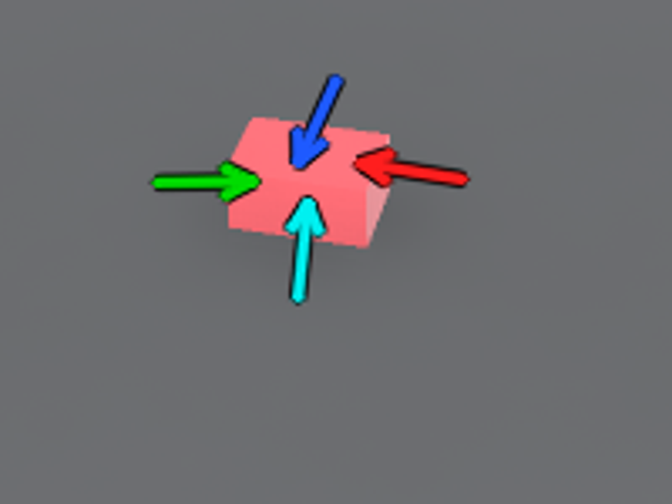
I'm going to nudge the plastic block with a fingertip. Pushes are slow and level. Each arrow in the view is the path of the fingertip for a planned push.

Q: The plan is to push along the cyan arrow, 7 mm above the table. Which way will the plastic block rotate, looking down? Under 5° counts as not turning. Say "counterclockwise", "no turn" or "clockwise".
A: no turn
